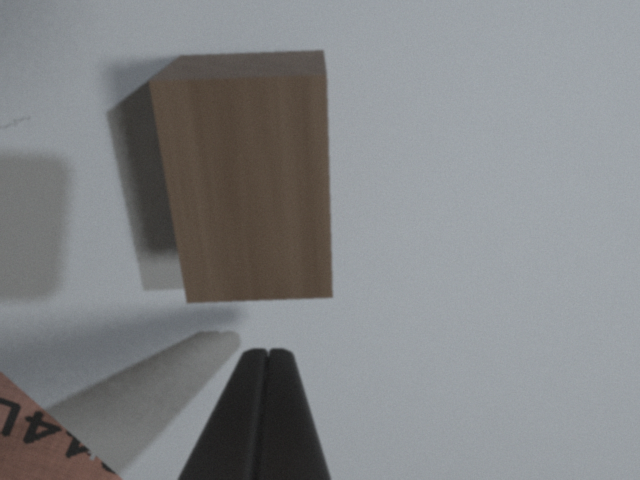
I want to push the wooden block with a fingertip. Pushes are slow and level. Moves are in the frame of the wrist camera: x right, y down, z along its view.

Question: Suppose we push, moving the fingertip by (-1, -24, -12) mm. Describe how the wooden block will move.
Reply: It slides along with almost no turn.

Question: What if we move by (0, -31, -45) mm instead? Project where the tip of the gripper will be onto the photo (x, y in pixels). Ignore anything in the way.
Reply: (245, 231)

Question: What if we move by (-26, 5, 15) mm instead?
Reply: (183, 361)

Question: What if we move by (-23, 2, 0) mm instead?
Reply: (179, 365)
